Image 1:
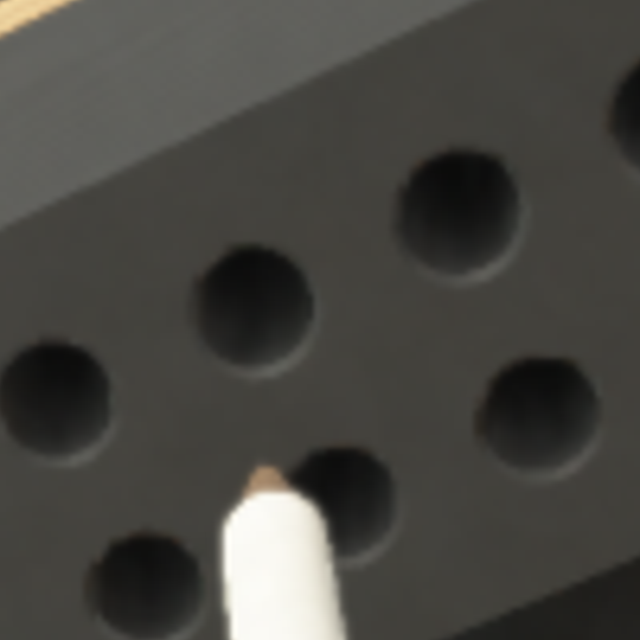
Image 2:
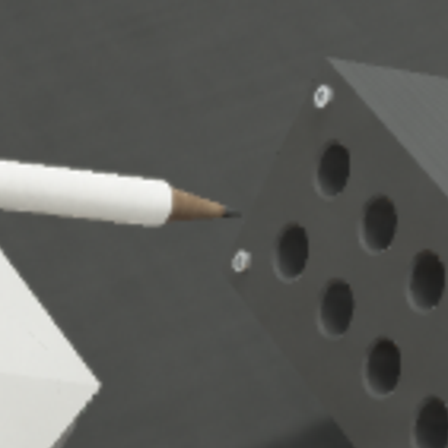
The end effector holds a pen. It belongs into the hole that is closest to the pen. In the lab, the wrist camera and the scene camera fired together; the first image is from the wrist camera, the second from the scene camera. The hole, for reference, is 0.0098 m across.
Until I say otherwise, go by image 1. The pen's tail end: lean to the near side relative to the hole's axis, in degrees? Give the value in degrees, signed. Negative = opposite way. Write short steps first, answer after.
If it were straight, the pen would be seen about 22° from end-on
It's seen about 20° from end-on
Its tail end leans 22 - 20 = 2° to the near side, so its leading end points to the far side
Final answer: 2

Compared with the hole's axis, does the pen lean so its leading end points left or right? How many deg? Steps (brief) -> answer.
Leading end at (263, 461)
30 mm back along its center line: (284, 614)
If it were straight, that would be at (268, 633)
The difference has a component of 16.1 px right
At about 14.62 px/mm, that's 16.1 / 14.62 = 1.1 mm
Its tail end leans asin(1.1 / 30) = 2° that way, so its leading end points left
Final answer: left, 2°

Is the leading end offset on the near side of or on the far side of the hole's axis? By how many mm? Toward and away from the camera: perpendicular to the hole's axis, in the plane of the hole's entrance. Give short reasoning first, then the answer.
Image 1: leading end at (263, 461), hole at (253, 311)
Image 2: leading end at (240, 213), hole at (376, 224)
Let g be the gap along the axis, d the offset away from image 1's camera, and s the offset to the right in image 1
s ≈ 0.4 mm
In image 1 it looks 10.6 mm out along the axis: 0.34 g + 0.94 d = 10.6
In image 2 it looks 23.0 mm out along the axis: 0.8 g + 0.47 d - 0.37 s = 23.0
Solving: g = 28.3 mm, d = 1.0 mm
Final answer: far side, 1.0 mm

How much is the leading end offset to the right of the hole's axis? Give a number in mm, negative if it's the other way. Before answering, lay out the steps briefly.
Leading end at (263, 461), hole at (253, 311)
Gap along the axis ≈ 28.2 mm
Pushed straight in, it lands at (258, 326)
Its miss has a component of 4.7 px right
Scale that way ≈ 12.18 px/mm
Offset = 4.7 / 12.18 = 0.4 mm
Final answer: 0.4
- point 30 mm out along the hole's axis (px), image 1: (258, 454)
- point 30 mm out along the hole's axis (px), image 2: (234, 206)
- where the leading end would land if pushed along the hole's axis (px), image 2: (373, 230)
